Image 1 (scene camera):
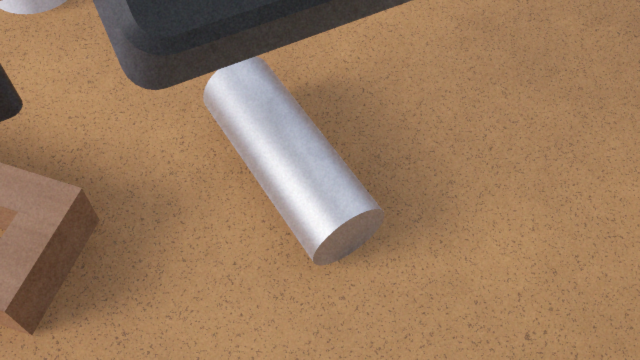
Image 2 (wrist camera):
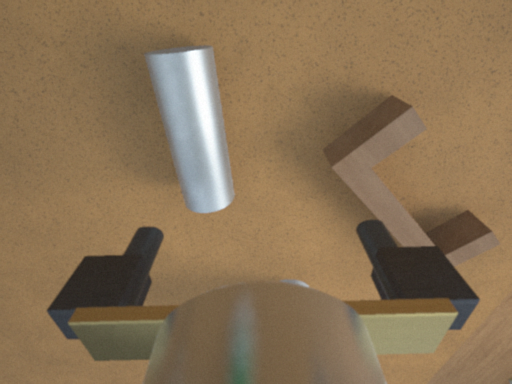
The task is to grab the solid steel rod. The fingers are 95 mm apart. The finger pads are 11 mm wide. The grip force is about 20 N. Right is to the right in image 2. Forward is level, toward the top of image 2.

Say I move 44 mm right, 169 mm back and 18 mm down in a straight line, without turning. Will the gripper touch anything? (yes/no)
no
